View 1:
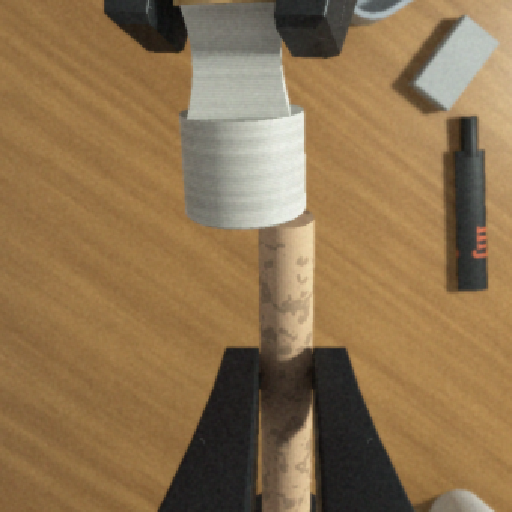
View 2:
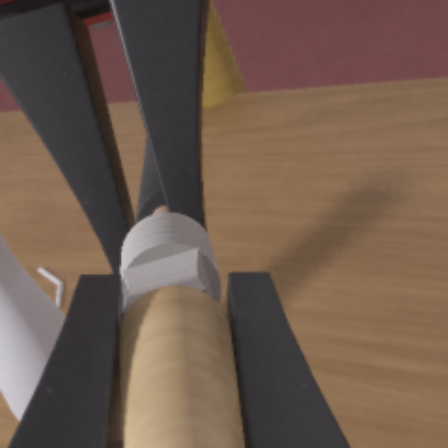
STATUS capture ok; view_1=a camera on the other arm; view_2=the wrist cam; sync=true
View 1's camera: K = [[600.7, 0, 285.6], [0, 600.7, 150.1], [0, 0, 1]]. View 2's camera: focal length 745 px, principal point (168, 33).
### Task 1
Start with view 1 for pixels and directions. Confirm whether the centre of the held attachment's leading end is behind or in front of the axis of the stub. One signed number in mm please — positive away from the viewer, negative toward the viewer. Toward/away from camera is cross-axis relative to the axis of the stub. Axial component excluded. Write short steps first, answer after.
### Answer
View 1: leading end at (245, 209), stub at (286, 217)
View 2: leading end at (167, 255), stub at (167, 336)
Let g be the gap along the axis, d the offset away from view 1's camera, and s the offset to the right in view 1
s ≈ -5.1 mm
In view 1 it looks 0.8 mm out along the axis: 0.92 g + 0.38 d + 0.01 s = 0.8
In view 2 it looks -11.2 mm out along the axis: 0.45 g + 0.85 d + 0.28 s = -11.2
Solving: g = 7.3 mm, d = -15.3 mm
Final answer: -15.3
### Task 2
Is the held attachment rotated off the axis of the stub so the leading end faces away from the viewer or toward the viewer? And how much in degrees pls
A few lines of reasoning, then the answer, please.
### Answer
Leading end at (245, 209)
20 mm back along its center line: (238, 33)
If it were straight, that would be at (242, 34)
The difference has a component of 1.1 px away from the viewer
At about 0.94 px/mm, that's 1.1 / 0.94 = 1.2 mm
Its rear end leans asin(1.2 / 20) = 3° that way, so its leading end points toward the viewer
Final answer: 3 degrees toward
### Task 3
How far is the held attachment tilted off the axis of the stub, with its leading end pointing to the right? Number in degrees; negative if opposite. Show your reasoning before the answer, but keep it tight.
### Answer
Leading end at (245, 209)
20 mm back along its center line: (238, 33)
If it were straight, that would be at (242, 34)
The difference has a component of 4.4 px to the left
At about 9.35 px/mm, that's 4.4 / 9.35 = 0.5 mm
Its rear end leans asin(0.5 / 20) = 1° that way, so its leading end points to the right
Final answer: 1
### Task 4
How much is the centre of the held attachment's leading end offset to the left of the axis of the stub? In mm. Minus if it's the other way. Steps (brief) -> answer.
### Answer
Leading end at (245, 209), stub at (286, 217)
Gap along the axis ≈ 7.4 mm
Pushed straight on, it lands at (247, 267)
Its miss has a component of 39.1 px to the left
Scale that way ≈ 7.61 px/mm
Offset = 39.1 / 7.61 = 5.1 mm
Final answer: 5.1
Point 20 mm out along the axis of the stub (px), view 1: (286, 79)
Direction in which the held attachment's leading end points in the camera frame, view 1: [0.03, 0.97, 0.22]
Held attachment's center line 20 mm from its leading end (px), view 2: (173, 324)
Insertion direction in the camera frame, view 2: [0.00, -0.08, 1.00]
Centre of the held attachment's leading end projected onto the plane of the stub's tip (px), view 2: (167, 238)
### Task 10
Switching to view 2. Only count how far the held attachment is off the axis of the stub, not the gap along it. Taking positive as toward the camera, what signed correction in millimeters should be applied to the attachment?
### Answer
-16.3 mm
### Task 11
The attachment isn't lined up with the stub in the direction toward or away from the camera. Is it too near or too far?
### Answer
Too near
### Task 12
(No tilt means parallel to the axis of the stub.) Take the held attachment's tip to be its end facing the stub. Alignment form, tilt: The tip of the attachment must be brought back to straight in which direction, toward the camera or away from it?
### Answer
The tip must be brought back 3° away from the camera.
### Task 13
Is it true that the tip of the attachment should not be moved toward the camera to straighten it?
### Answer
Yes
